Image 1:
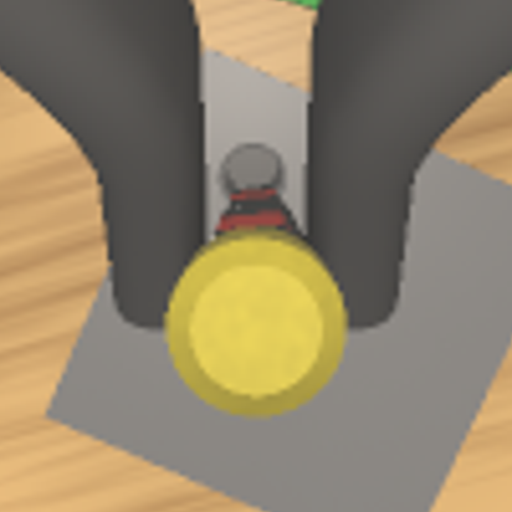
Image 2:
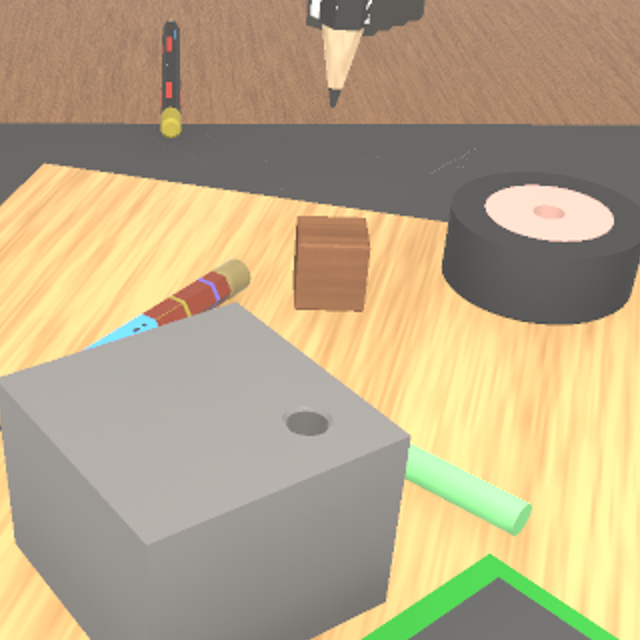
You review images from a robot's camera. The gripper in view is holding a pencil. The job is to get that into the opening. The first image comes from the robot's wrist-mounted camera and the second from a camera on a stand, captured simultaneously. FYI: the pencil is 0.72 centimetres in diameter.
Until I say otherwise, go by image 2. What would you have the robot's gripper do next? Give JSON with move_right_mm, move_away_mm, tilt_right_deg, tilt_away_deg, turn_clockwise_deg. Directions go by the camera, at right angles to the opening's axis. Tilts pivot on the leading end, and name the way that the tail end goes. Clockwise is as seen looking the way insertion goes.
{"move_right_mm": 0.1, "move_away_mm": -0.1, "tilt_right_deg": -3, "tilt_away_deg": 1, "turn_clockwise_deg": 0}
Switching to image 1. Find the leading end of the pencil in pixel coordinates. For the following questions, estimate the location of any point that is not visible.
[256, 213]
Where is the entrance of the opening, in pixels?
[252, 177]
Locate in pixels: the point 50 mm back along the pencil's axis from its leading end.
[256, 237]
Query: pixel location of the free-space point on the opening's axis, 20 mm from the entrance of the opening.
[253, 187]
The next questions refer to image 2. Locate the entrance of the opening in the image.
[307, 420]
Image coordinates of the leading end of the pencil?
[332, 106]
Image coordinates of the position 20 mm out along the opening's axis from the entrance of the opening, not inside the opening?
[315, 323]
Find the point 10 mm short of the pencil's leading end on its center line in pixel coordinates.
[341, 38]
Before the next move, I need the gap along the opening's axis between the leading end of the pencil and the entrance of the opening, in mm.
56.9 mm
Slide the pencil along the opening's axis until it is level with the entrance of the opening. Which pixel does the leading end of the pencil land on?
[306, 420]
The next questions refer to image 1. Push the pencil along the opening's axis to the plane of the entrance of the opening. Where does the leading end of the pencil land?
[252, 178]
